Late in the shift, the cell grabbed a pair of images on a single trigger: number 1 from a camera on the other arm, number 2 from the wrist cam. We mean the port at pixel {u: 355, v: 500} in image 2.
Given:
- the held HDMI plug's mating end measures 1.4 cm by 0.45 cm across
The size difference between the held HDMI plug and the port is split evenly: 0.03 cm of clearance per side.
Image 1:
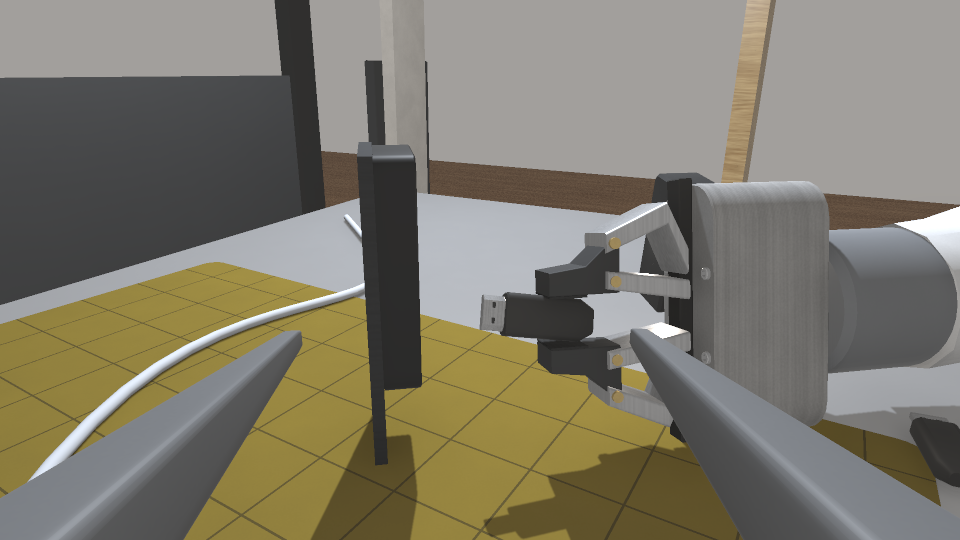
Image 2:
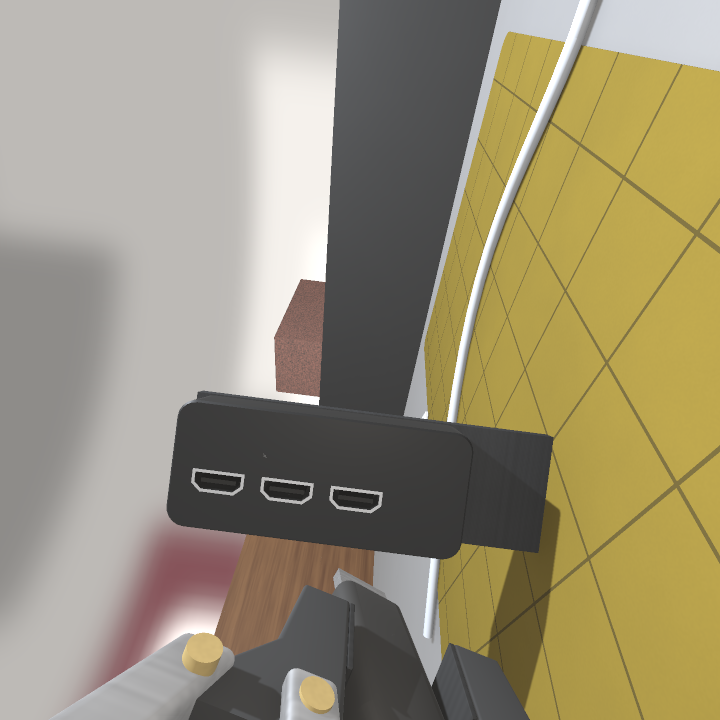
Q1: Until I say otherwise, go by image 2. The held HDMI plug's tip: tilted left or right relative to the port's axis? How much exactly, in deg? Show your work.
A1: Tip at (357, 587)
30 mm back along its center line: (382, 687)
If it were straight, that would be at (355, 686)
The difference has a component of 27.3 px right
At about 5.59 px/mm, that's 27.3 / 5.59 = 4.9 mm
Its tail end leans asin(4.9 / 30) = 9° that way, so its tip points left
Answer: 9 degrees left
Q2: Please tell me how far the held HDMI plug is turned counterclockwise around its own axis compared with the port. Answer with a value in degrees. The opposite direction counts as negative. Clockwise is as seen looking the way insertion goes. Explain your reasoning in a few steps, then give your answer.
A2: Across its tip, its midline runs from (352, 595) to (361, 579)
Matched to the port, that would run from (356, 596) to (358, 578)
So it's rolled about 25° clockwise
Answer: -25
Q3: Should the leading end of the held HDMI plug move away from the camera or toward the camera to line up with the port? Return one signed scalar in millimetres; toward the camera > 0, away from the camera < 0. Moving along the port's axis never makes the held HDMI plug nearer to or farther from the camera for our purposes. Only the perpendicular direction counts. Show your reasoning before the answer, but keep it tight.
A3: Image 2: tip at (357, 587), port at (355, 500)
Image 1: tip at (481, 312), port at (417, 297)
Let g be the gap along the axis, d the offset away from image 2's camera, and s the offset to the right in image 2
s ≈ 1.1 mm
In image 2 it looks 21.0 mm out along the axis: 0.34 g + 0.94 d - 0.01 s = 21.0
In image 1 it looks 25.3 mm out along the axis: 1.0 g + 0.06 d - 0.03 s = 25.3
Solving: g = 24.5 mm, d = 13.5 mm
Answer: 13.5
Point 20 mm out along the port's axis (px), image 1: (465, 295)
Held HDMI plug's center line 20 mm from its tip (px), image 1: (529, 316)
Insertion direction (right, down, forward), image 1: [-0.98, 0.05, -0.17]
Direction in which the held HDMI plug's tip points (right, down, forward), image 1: [-0.97, -0.10, -0.23]
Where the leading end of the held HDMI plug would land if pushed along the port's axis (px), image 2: (357, 542)
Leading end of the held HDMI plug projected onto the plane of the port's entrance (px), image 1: (419, 315)
